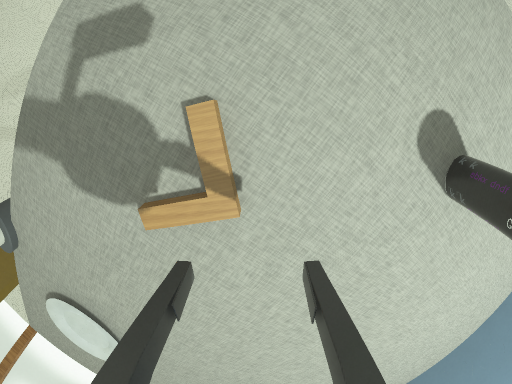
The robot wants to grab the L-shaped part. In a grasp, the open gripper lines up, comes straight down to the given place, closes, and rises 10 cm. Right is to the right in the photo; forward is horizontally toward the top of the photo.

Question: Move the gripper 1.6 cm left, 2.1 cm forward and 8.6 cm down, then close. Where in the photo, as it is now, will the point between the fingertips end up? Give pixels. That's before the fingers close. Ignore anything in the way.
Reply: [234, 186]

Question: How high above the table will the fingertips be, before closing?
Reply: 0.4 cm

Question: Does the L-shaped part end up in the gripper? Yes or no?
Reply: Yes

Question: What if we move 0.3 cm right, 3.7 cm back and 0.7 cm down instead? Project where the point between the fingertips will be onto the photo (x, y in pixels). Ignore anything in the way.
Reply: [253, 304]

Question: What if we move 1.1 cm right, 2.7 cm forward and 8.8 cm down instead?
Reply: [265, 179]

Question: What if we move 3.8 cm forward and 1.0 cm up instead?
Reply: [244, 219]

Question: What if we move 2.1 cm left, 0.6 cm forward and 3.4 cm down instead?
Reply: [219, 231]

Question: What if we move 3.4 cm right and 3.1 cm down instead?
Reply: [299, 242]

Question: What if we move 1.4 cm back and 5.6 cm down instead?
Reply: [251, 240]

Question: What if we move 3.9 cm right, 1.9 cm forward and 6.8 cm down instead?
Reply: [300, 197]

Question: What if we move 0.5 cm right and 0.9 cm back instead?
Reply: [256, 283]
